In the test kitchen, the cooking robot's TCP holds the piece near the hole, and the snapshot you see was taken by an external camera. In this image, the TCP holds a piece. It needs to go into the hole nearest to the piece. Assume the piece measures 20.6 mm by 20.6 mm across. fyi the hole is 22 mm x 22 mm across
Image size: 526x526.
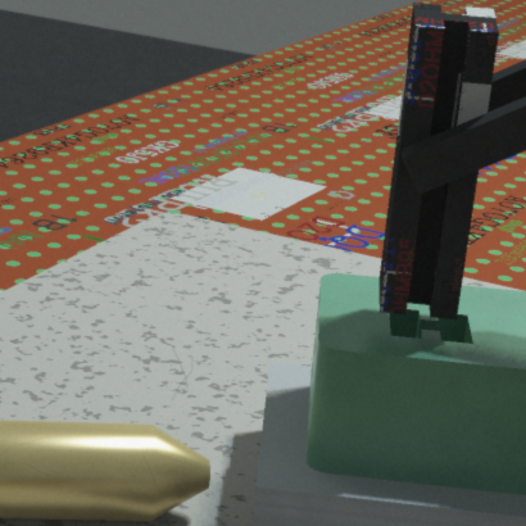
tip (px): [416, 299]
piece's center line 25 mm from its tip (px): [428, 216]
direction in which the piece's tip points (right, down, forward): [-0.04, 0.91, 0.42]
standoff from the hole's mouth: 7 mm
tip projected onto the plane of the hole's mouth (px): [414, 323]
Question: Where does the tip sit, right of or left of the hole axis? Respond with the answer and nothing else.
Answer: left
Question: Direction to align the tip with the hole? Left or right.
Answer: right
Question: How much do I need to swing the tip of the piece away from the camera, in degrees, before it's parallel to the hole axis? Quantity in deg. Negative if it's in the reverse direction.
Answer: -6
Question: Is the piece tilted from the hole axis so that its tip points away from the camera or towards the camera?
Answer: away
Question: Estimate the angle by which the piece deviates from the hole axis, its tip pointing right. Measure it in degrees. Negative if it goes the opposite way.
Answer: -1
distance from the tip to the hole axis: 4 mm
